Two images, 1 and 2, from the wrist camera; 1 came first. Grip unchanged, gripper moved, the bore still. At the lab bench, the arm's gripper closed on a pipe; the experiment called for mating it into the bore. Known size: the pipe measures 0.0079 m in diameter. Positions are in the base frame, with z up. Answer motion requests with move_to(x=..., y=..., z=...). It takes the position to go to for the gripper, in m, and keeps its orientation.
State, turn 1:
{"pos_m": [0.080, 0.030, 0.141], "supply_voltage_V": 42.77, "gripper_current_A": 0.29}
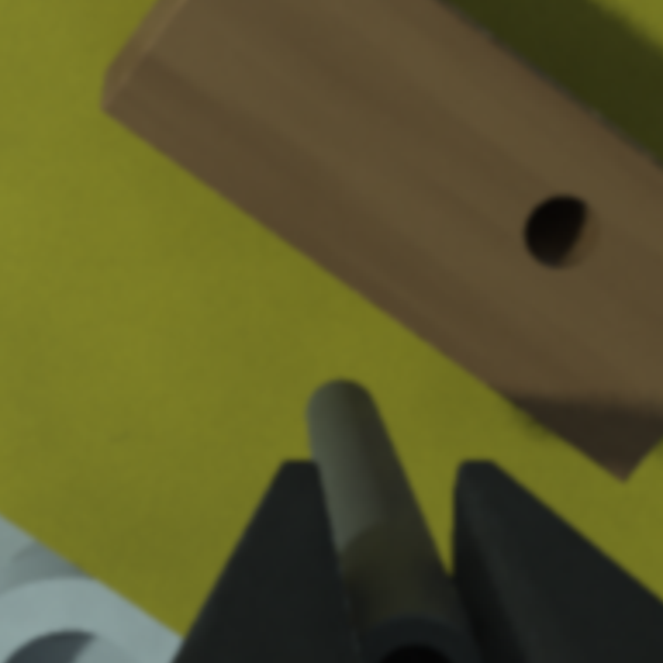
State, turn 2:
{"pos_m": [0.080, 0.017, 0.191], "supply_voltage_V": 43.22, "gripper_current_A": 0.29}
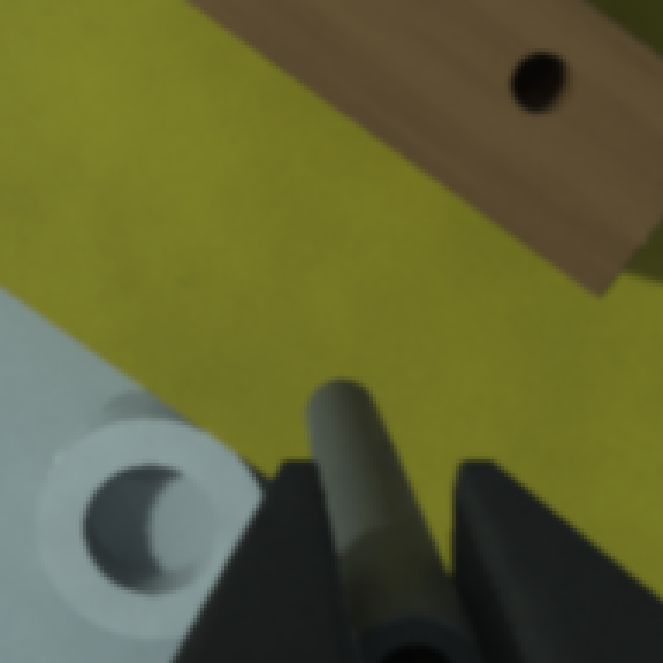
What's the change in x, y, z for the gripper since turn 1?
[0.000, -0.013, 0.050]
